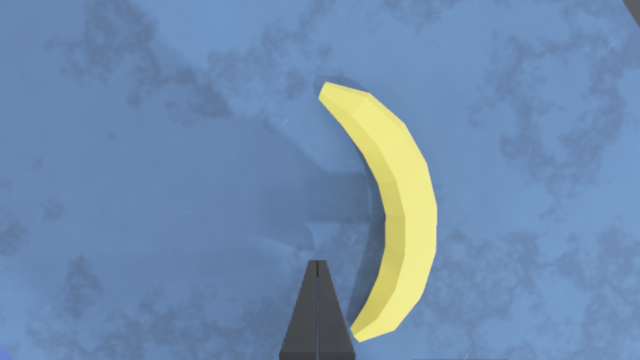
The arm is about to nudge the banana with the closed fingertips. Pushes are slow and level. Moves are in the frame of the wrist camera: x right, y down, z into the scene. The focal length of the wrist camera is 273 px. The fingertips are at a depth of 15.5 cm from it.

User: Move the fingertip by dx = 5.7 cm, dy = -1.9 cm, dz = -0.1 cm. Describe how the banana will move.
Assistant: It slides, and turns counterclockwise by about 20° (seen from above).
